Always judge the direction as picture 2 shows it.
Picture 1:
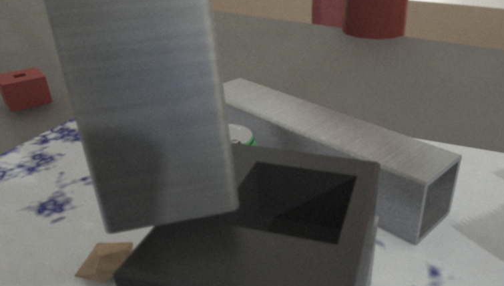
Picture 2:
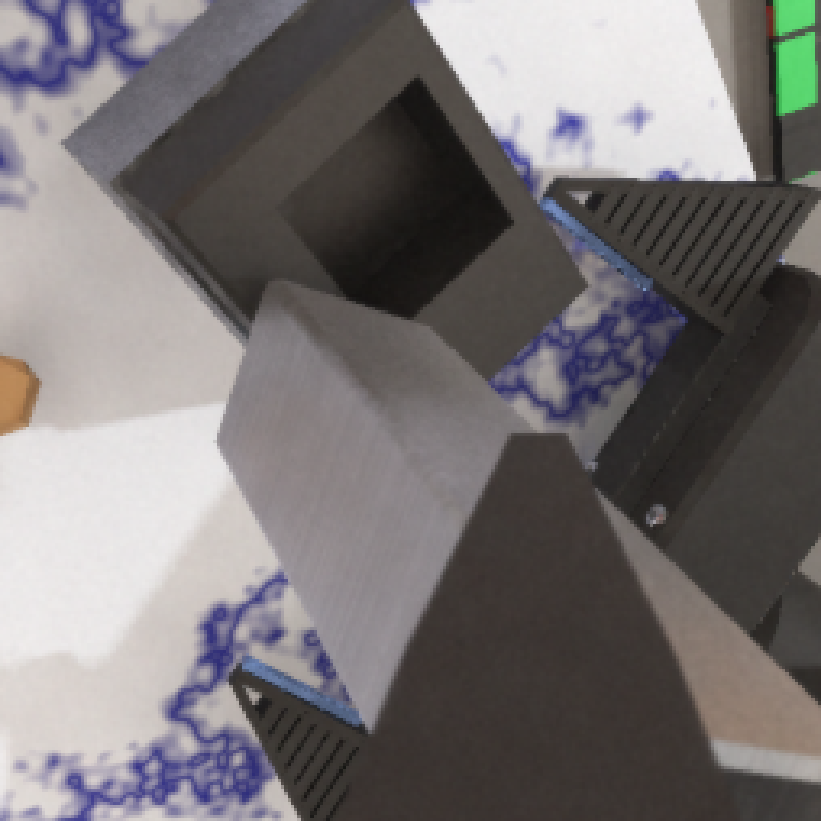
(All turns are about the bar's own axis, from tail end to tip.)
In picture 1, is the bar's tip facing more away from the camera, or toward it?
Away

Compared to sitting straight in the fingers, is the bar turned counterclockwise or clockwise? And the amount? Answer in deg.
24 deg clockwise

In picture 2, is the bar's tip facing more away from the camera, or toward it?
Away

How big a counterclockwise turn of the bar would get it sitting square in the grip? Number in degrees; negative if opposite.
24
